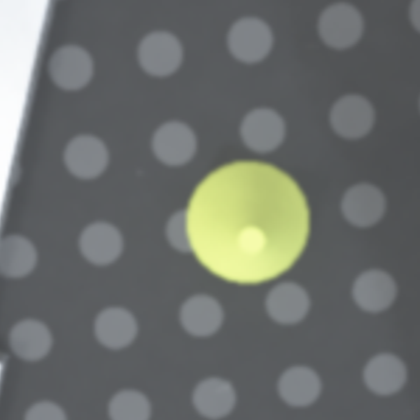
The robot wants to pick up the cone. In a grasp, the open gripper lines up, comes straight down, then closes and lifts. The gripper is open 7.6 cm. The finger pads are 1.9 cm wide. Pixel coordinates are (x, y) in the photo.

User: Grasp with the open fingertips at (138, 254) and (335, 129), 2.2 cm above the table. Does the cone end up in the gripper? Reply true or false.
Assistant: false
